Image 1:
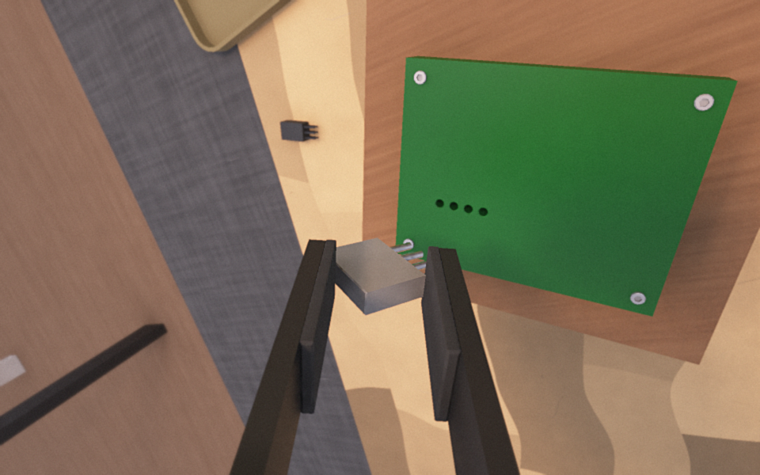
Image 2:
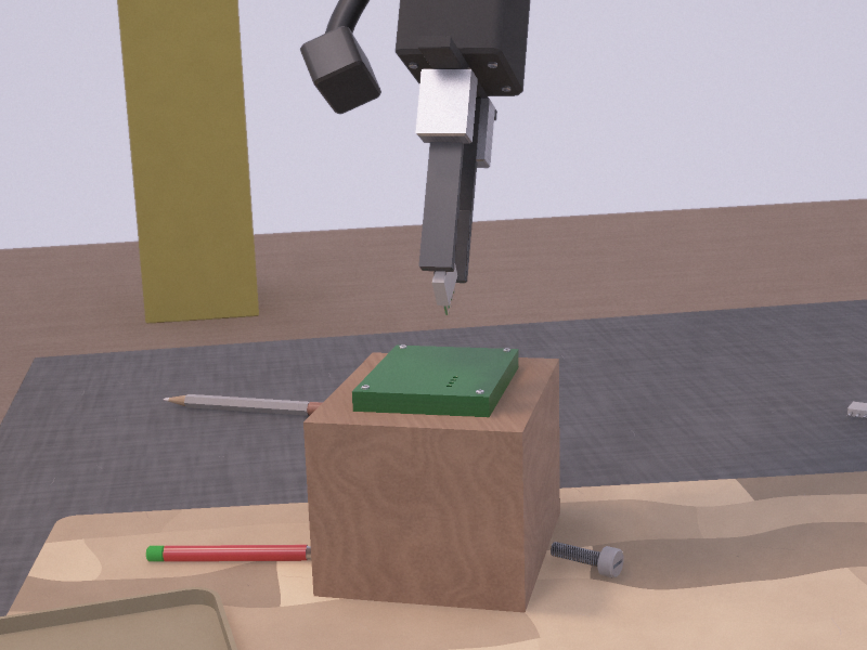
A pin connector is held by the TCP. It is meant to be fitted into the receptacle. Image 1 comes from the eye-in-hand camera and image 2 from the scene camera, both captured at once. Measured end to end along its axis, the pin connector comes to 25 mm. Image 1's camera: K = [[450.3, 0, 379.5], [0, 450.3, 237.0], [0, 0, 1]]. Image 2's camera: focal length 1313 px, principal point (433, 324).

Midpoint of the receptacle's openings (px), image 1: (460, 208)
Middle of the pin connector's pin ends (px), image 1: (426, 258)
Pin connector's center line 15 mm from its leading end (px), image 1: (378, 271)
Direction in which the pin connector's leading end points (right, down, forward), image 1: [0.84, -0.19, 0.50]
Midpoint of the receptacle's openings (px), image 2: (452, 381)
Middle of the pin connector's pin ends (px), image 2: (450, 302)
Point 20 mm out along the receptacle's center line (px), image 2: (451, 343)
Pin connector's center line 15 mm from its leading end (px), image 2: (445, 281)
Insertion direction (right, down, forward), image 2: [0.03, 0.97, 0.25]
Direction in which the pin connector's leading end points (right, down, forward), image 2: [0.16, 0.68, 0.71]
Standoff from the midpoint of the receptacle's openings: 40 mm
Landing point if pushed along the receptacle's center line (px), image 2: (452, 380)
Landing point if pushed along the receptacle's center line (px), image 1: (467, 208)
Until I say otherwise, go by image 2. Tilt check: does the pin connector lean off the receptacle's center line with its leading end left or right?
Right
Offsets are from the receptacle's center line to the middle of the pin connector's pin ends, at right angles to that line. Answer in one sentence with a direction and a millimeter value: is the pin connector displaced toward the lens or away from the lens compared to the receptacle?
It is displaced 2 mm away from the lens.
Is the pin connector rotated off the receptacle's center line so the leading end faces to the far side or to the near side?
Far side
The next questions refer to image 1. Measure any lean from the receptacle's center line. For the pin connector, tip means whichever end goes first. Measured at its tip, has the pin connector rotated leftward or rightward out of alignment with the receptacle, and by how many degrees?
Rightward, 32°
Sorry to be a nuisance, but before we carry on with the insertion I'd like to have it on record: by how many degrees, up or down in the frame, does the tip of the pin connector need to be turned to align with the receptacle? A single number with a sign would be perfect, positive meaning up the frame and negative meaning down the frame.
+2°
